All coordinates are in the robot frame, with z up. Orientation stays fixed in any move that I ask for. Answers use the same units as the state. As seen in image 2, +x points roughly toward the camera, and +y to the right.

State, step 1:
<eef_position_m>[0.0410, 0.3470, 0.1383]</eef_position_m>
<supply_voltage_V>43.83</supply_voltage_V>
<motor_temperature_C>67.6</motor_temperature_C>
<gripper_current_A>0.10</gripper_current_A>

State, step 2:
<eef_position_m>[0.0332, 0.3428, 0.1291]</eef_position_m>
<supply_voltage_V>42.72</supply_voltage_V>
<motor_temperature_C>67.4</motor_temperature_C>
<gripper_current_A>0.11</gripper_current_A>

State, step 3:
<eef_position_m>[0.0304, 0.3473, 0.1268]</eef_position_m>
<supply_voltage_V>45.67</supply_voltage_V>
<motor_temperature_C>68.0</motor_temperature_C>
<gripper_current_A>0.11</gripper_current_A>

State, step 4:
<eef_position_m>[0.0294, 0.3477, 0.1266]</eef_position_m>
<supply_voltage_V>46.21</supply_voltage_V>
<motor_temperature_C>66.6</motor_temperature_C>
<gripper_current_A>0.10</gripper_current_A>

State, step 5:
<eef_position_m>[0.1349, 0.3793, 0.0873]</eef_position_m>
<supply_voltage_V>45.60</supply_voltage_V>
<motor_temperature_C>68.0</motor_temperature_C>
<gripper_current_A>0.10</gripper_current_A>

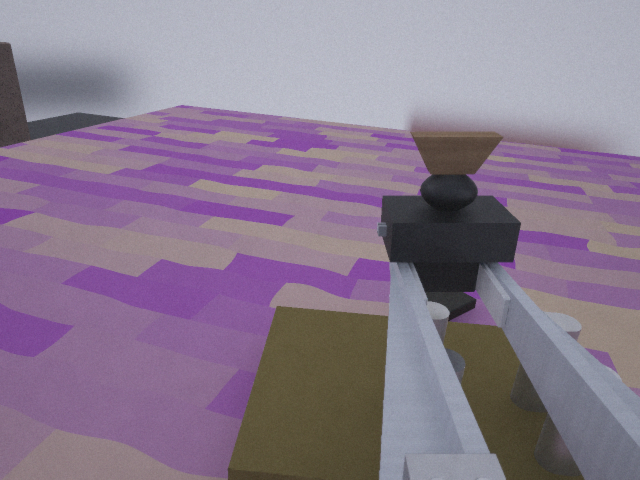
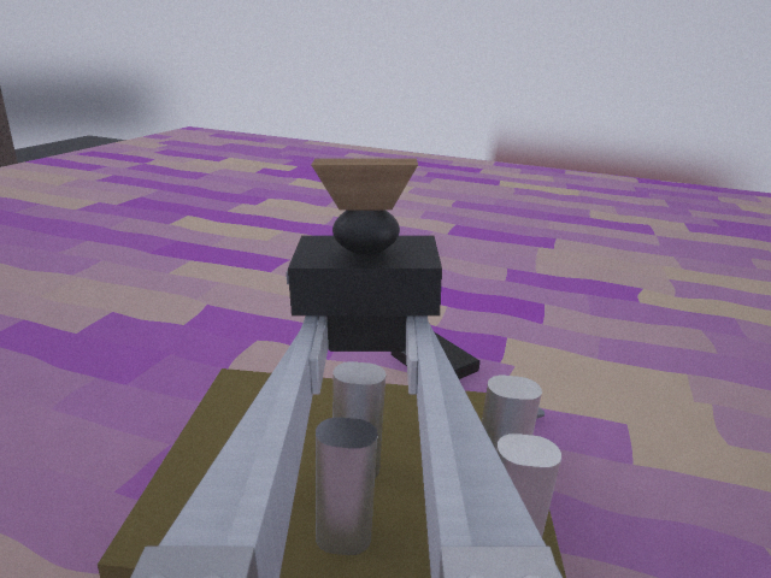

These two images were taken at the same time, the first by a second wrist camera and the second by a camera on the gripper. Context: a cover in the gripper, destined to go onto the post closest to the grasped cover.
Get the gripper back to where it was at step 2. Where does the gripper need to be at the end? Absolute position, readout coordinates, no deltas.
[0.0332, 0.3428, 0.1291]
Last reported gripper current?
0.10 A
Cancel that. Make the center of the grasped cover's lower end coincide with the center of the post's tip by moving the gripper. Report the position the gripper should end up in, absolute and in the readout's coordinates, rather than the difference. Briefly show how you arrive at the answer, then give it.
Now at [0.1349, 0.3793, 0.0873]
Move by [0.0008, -0.0022, -0.0141]
x: 0.1349 + 0.0008 = 0.1357
y: 0.3793 - 0.0022 = 0.3771
z: 0.0873 - 0.0141 = 0.0732
Final answer: [0.1357, 0.3771, 0.0732]
